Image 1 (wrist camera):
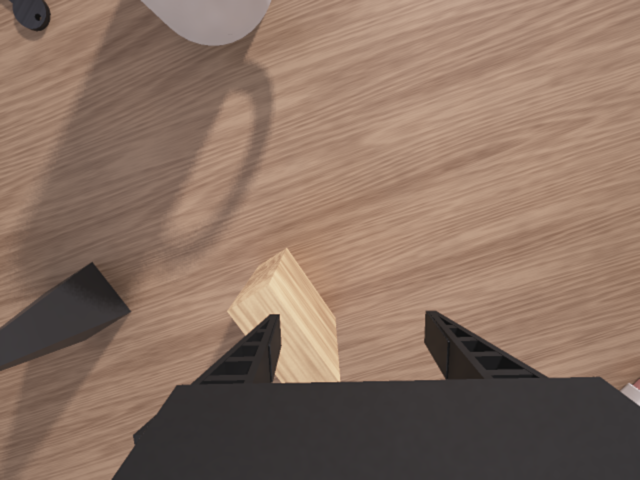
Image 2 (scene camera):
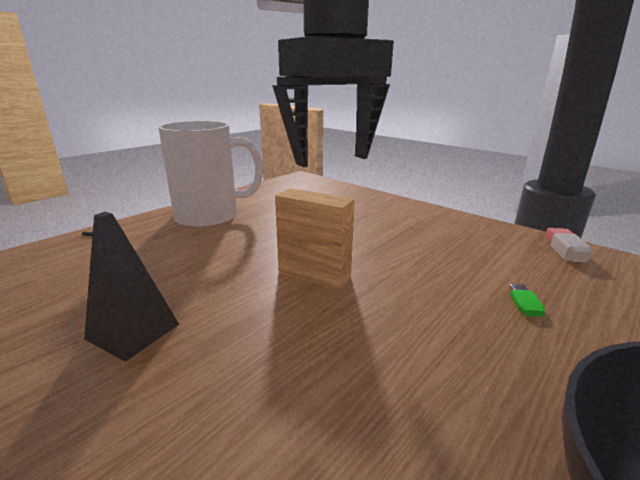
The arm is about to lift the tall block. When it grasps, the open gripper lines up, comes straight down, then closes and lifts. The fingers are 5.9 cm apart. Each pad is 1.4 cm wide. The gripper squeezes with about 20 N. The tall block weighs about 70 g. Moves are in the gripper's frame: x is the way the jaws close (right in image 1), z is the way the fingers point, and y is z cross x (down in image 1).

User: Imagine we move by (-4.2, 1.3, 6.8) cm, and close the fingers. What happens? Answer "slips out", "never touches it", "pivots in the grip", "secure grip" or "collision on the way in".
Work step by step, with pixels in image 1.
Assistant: Open fingertips: (229, 298) and (323, 295)
Their height above the table: 3.0 cm
Way in: clear.
The fingers overlap it by 4.5 cm from their tips.
Width at the pads: 3.8 cm
Once gripped, the pads press on it head-on.
Weight: about 70 g
Center of mass: (292, 315), 1.0 cm horizontally from the middle of where it's gripped
The pads can hold that.
Answer: secure grip
